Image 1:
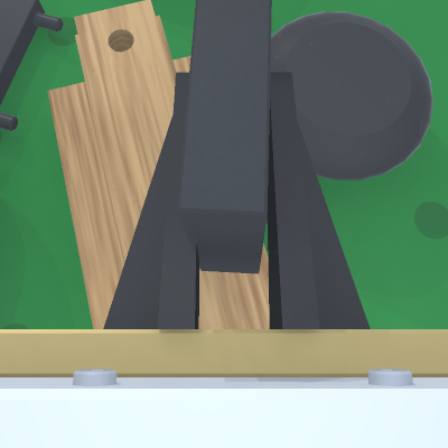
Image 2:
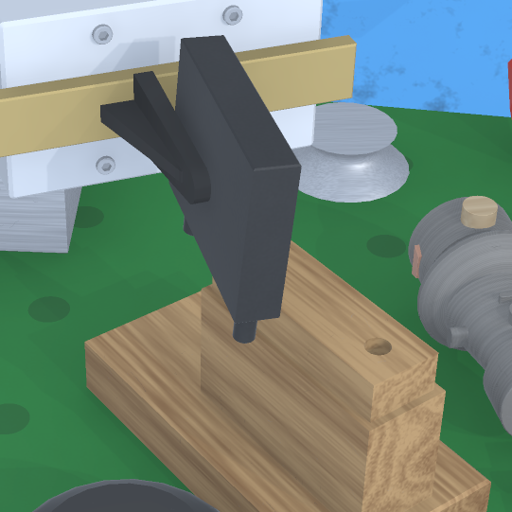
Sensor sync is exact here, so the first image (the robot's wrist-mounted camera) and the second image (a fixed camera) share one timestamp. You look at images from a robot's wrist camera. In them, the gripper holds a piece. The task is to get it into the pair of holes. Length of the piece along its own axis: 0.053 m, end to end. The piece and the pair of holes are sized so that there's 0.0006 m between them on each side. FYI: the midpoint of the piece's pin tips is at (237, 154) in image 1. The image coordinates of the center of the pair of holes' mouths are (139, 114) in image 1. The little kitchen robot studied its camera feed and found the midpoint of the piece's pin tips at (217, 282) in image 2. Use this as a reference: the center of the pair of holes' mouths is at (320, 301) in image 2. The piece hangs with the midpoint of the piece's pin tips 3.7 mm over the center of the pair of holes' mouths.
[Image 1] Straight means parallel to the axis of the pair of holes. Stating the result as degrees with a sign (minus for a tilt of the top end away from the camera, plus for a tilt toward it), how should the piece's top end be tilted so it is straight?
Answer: +3°
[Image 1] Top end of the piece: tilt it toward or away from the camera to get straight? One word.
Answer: toward
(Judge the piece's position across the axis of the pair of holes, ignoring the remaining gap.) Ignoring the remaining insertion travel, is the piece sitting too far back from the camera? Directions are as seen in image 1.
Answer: No.
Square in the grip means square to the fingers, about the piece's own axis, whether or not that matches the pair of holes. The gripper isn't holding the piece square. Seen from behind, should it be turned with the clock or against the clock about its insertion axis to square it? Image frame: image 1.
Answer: It should be turned against the clock.
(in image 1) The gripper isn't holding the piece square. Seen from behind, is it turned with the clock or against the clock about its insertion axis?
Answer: It's turned with the clock.
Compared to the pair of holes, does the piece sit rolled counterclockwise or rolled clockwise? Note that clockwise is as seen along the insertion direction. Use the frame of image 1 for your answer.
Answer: Clockwise
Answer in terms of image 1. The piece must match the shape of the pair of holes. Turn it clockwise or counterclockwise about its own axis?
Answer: Counterclockwise
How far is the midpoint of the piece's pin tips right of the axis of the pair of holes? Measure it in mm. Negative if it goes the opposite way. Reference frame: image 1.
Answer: +21.6
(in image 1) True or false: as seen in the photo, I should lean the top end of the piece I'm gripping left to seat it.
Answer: False
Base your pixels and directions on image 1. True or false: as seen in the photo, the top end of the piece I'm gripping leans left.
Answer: True
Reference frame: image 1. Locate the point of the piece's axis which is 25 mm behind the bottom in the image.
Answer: (235, 105)
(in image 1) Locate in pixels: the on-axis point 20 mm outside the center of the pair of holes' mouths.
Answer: (128, 77)
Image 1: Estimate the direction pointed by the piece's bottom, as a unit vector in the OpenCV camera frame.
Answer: [0.05, 0.41, 0.91]
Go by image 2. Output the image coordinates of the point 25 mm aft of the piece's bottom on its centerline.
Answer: (226, 198)
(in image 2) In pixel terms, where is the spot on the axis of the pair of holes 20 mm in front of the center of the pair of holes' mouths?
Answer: (325, 234)
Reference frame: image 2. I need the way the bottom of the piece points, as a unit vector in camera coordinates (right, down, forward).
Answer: [-0.09, 0.79, 0.60]
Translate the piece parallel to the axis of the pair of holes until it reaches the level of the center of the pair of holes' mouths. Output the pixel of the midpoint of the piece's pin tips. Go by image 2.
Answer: (217, 294)
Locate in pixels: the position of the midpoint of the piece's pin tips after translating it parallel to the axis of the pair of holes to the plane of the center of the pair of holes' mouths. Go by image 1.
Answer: (236, 159)
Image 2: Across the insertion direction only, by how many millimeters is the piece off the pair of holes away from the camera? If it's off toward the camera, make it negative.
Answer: +1.1 mm
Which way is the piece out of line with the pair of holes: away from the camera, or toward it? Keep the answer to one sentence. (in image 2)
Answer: It is out of line away from the camera.
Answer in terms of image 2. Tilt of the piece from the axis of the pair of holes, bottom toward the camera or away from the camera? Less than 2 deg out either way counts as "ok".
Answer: ok
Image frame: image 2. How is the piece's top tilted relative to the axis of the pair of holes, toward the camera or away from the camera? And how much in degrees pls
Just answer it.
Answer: 1 deg toward
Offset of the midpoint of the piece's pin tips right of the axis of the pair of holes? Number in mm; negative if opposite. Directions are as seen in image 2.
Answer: -25.4
